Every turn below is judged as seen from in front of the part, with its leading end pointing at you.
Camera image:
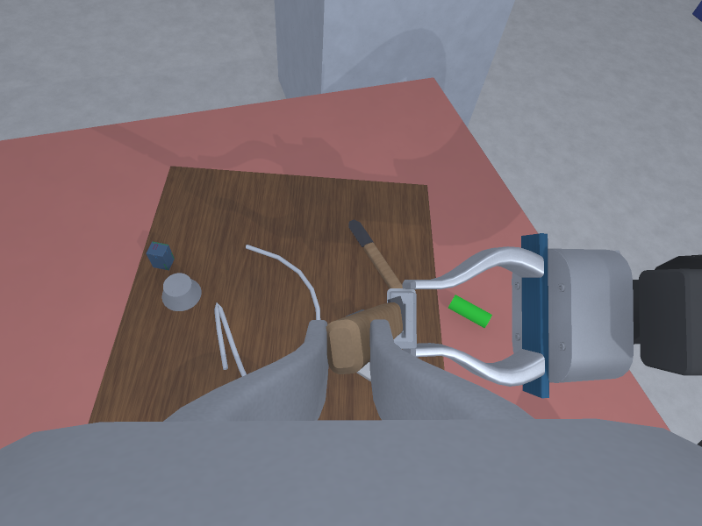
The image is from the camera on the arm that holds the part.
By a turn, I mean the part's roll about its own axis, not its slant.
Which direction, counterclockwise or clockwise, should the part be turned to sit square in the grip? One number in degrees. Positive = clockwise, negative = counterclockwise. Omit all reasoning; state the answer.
-7
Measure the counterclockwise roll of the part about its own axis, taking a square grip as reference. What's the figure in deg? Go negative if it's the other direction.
-7
